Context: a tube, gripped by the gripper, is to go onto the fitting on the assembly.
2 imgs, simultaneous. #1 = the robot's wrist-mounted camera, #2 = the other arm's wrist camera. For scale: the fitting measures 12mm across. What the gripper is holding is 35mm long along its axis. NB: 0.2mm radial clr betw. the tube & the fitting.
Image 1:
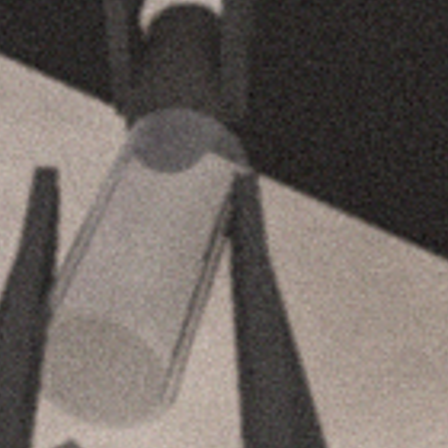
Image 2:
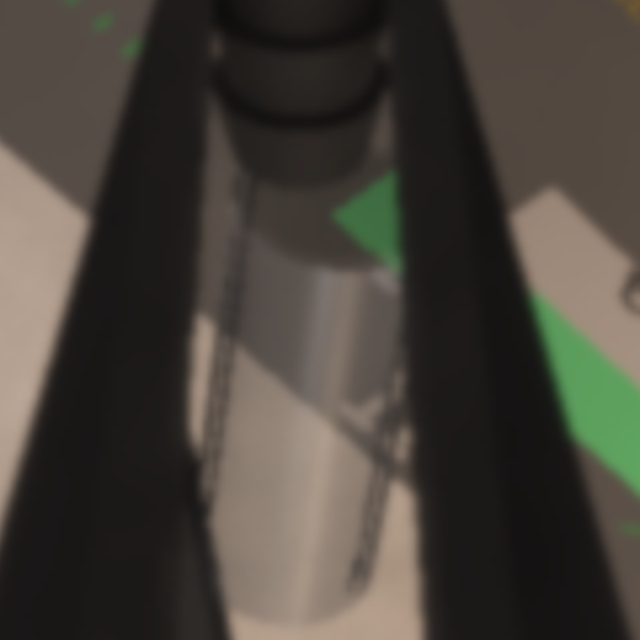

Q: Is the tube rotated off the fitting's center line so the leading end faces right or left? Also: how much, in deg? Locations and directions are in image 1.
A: Right, 6 degrees
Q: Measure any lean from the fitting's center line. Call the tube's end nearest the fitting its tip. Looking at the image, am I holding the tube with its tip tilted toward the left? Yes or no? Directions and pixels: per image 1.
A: No
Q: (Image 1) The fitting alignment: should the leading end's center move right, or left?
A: Left
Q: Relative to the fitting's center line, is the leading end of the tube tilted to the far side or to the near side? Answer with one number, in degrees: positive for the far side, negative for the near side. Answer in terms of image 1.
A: -1
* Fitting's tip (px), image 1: [166, 140]
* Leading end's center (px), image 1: [184, 163]
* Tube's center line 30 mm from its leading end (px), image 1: [114, 335]
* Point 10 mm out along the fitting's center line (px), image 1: [156, 188]
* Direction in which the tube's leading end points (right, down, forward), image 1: [0.26, -0.55, 0.79]
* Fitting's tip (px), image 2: [300, 145]
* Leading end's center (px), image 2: [337, 197]
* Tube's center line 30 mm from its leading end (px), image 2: [289, 504]
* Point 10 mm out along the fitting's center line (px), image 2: [300, 259]
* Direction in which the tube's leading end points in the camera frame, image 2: [0.10, -0.86, -0.50]
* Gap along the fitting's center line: 4.5 mm
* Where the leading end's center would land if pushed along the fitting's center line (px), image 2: [337, 145]
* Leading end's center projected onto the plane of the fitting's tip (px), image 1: [188, 142]
